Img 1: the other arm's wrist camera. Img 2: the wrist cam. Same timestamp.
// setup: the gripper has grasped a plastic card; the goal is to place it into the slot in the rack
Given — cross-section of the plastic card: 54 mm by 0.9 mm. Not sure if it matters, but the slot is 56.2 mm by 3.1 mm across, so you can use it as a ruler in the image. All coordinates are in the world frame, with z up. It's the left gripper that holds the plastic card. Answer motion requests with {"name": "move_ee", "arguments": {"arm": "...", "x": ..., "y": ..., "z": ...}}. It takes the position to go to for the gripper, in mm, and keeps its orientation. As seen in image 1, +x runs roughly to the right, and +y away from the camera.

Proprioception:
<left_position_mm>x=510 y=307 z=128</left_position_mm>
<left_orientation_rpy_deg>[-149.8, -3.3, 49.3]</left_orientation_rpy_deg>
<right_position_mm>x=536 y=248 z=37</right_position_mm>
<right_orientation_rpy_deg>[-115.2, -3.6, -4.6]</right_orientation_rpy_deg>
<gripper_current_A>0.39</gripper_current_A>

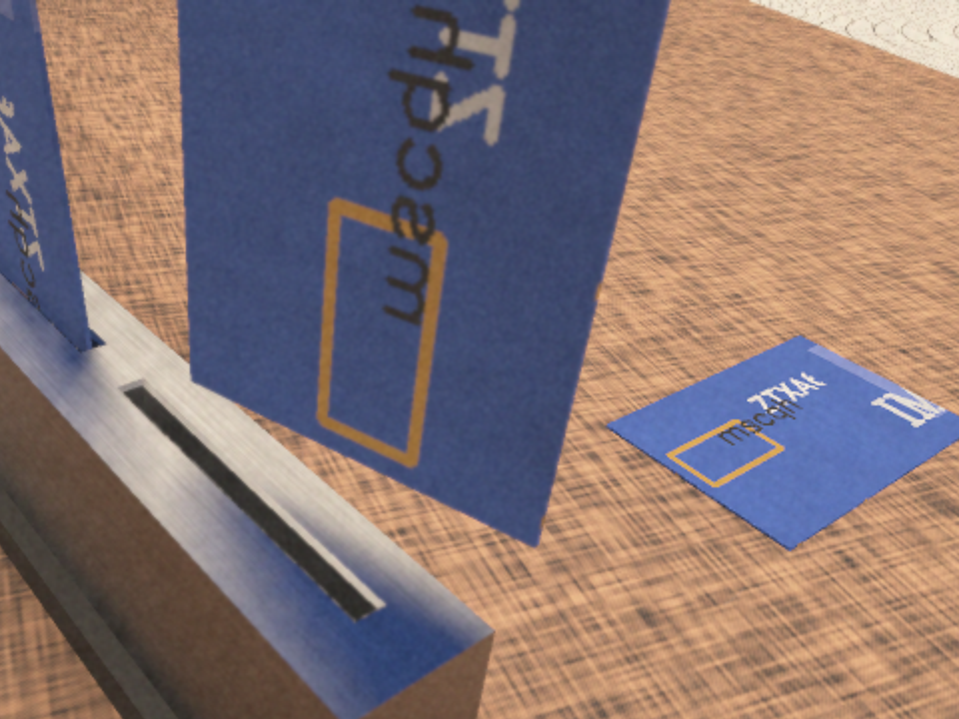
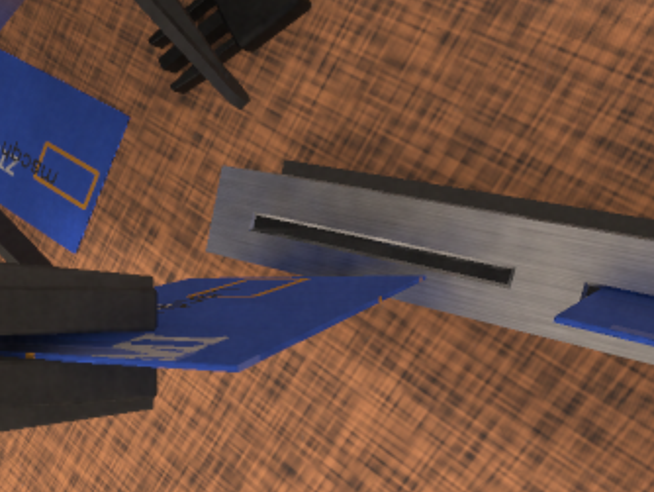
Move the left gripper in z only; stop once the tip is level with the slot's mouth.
{"name": "move_ee", "arguments": {"arm": "left", "x": 510, "y": 307, "z": 120}}

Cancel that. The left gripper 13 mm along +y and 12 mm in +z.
{"name": "move_ee", "arguments": {"arm": "left", "x": 510, "y": 320, "z": 140}}
